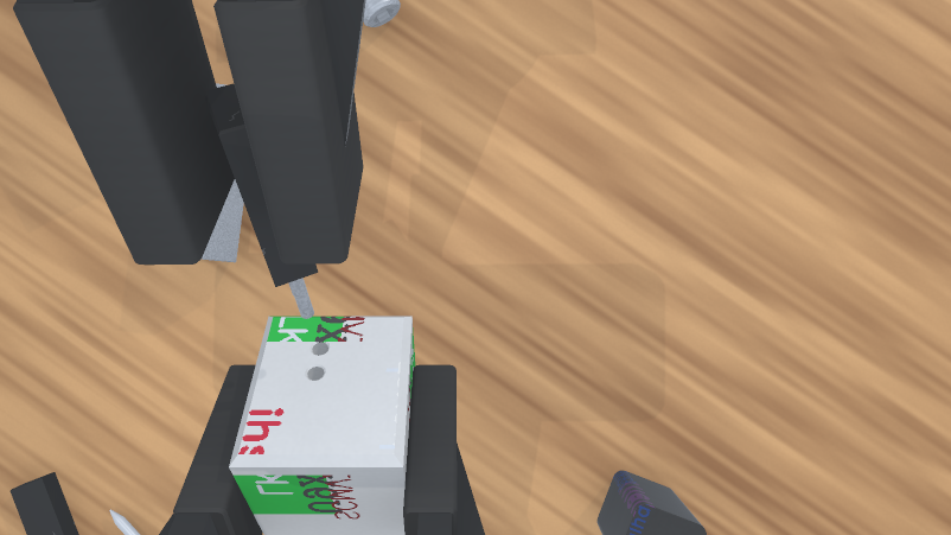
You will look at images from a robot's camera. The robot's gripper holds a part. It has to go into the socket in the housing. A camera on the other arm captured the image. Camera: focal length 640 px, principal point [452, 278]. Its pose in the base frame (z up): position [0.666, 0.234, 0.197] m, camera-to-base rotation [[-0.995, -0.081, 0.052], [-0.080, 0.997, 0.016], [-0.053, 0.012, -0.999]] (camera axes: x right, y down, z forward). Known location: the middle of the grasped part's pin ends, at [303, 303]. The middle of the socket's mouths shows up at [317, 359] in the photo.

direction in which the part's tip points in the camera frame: [0.07, 0.71, 0.70]
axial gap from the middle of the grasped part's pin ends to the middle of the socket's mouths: 12 mm
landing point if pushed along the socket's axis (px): [315, 352]
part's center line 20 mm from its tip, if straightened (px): [277, 201]
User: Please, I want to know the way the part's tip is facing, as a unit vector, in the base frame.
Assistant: [-0.09, 0.72, -0.69]
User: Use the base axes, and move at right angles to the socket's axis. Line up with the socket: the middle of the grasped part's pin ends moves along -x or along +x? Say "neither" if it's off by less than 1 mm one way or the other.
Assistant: neither
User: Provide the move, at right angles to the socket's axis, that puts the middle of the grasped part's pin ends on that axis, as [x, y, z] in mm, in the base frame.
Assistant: [-0.7, 1.0, 1.0]
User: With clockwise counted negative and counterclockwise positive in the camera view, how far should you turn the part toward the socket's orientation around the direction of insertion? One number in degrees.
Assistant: -25°
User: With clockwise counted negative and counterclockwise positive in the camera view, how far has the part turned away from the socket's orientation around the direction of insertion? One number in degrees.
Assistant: +25°
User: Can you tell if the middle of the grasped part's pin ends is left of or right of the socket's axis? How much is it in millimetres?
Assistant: 0 mm
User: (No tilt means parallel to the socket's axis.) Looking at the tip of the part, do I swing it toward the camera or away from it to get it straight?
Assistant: Away
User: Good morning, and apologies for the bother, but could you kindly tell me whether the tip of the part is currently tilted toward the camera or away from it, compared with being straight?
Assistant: Toward
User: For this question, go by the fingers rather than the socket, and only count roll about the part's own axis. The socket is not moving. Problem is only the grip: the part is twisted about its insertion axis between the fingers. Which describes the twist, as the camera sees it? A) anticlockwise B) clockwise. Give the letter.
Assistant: A
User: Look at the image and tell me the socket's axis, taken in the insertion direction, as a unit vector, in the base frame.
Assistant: [-0.02, 0.70, -0.71]
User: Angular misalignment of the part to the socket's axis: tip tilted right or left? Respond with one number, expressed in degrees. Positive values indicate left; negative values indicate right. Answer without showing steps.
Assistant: -3
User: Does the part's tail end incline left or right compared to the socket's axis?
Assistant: left
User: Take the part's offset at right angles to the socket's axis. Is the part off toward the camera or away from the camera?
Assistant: away from the camera
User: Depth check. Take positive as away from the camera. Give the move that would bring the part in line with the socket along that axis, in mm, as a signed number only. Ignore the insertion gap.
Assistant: -2
